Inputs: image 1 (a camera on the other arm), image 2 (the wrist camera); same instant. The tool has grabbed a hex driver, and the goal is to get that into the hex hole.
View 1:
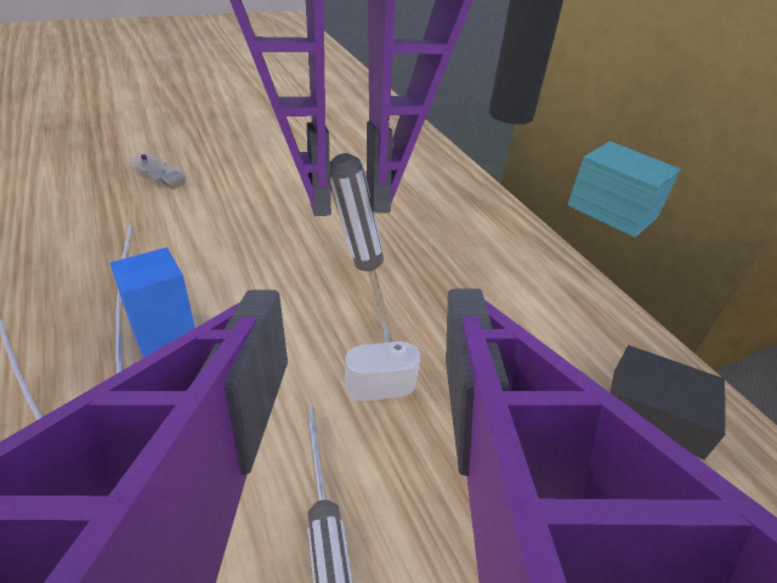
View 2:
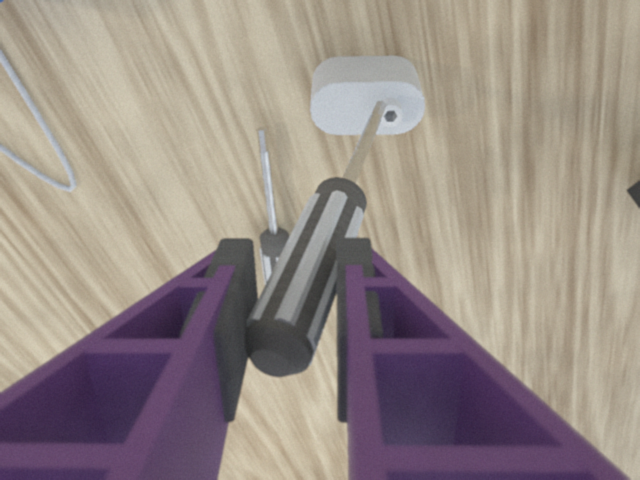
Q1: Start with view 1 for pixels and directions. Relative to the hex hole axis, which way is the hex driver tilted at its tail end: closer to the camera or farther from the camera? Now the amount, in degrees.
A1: Closer, 4.1 degrees
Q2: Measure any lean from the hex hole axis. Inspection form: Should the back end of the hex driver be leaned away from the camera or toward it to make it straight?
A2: The back end should be leaned 4.1° away from the camera.
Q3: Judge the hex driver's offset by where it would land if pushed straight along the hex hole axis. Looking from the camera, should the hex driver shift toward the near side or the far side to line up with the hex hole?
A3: Near side
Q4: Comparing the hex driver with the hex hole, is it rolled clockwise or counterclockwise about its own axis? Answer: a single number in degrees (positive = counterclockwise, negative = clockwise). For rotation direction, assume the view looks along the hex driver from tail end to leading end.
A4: 9.7
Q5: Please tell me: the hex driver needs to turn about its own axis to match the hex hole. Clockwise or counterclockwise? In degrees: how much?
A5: Clockwise, 9.7 degrees
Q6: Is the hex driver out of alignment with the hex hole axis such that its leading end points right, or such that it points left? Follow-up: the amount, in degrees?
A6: Right, 13.9 degrees
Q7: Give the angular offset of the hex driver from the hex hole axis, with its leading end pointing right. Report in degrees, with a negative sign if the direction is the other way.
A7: 13.9
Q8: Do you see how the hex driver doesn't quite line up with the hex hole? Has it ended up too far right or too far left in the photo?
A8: It's ended up too far left.
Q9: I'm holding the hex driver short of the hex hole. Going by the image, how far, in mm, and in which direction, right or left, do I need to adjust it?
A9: 5 mm, right
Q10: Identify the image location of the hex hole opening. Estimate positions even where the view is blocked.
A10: (398, 347)
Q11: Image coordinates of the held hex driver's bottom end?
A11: (389, 339)
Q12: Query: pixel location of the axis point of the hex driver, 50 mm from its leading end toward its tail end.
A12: (371, 271)
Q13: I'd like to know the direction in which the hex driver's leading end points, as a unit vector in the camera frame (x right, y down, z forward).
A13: [0.17, 0.71, 0.68]
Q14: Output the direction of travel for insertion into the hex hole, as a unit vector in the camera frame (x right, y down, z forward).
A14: [-0.07, 0.75, 0.66]
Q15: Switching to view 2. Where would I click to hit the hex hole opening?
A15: (390, 116)
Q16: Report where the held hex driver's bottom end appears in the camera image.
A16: (381, 105)
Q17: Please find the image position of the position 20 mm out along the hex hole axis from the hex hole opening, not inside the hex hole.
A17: (395, 145)
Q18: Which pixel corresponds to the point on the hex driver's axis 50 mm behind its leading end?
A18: (346, 185)
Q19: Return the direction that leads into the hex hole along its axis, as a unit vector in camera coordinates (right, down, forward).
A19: [0.02, -0.65, 0.76]
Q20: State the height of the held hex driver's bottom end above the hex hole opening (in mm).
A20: 1 mm
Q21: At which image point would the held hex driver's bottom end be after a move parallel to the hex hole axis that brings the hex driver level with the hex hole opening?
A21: (380, 103)
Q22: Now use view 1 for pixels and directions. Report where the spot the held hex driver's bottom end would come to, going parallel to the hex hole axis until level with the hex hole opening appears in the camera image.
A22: (389, 341)
